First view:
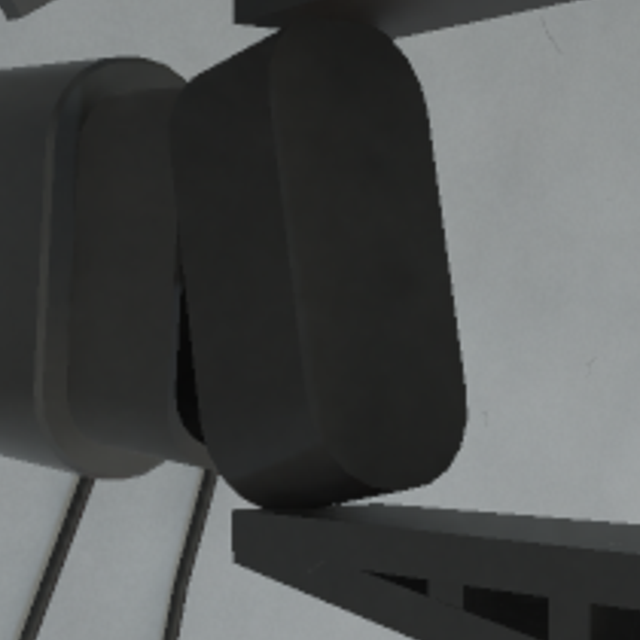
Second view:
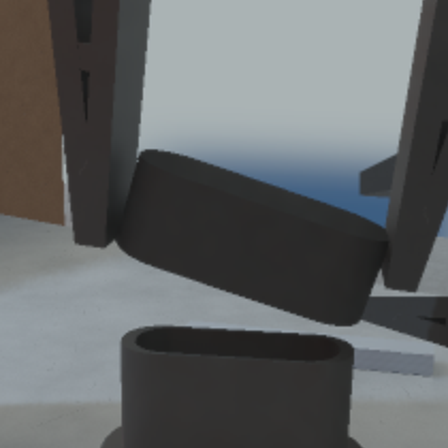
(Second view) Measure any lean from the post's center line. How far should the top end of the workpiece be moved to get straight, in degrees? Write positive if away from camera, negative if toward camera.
+3°

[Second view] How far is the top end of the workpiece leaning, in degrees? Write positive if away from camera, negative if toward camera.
-3°

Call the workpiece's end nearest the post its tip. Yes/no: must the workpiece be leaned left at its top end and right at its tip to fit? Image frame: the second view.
yes

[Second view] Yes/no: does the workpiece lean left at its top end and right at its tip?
no

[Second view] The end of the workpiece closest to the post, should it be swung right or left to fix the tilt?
It should be swung right.

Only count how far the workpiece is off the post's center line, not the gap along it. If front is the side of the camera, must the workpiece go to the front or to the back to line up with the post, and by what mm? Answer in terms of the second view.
To the front, 4 mm.

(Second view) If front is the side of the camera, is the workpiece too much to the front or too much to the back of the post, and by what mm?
Too much to the back, 4 mm.

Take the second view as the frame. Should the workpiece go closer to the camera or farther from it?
Closer
